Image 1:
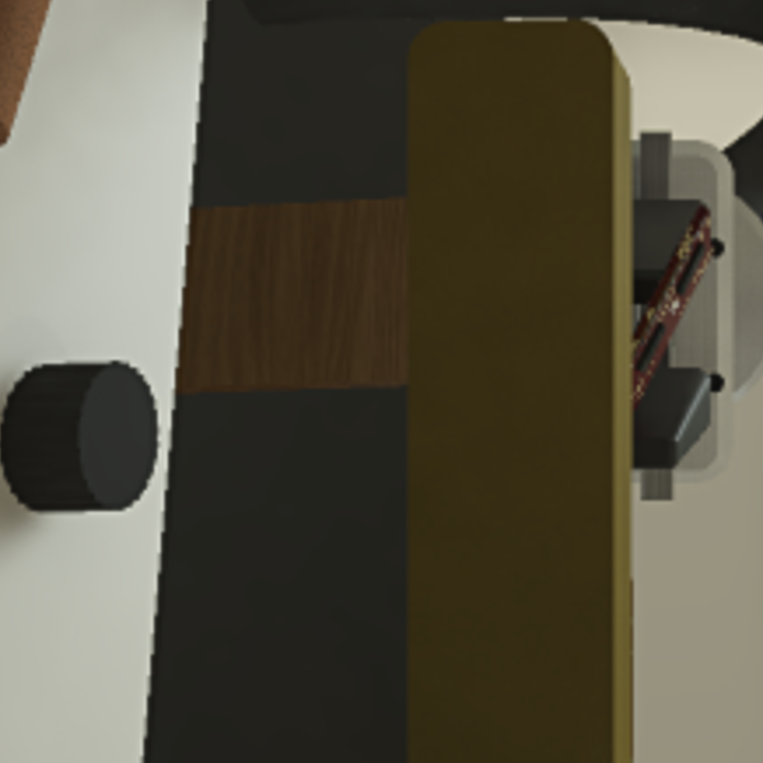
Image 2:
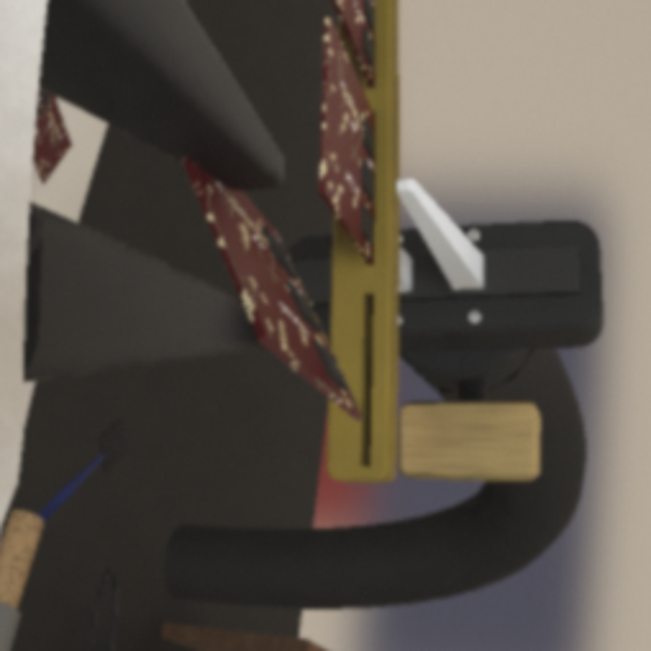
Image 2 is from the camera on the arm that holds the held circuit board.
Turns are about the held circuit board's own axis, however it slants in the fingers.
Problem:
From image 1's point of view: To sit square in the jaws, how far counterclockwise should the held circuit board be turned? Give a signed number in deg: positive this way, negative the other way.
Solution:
+27

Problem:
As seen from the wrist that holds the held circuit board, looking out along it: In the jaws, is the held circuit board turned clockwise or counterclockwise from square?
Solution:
counterclockwise

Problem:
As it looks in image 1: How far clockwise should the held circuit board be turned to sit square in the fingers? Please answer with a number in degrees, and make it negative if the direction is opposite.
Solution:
-27
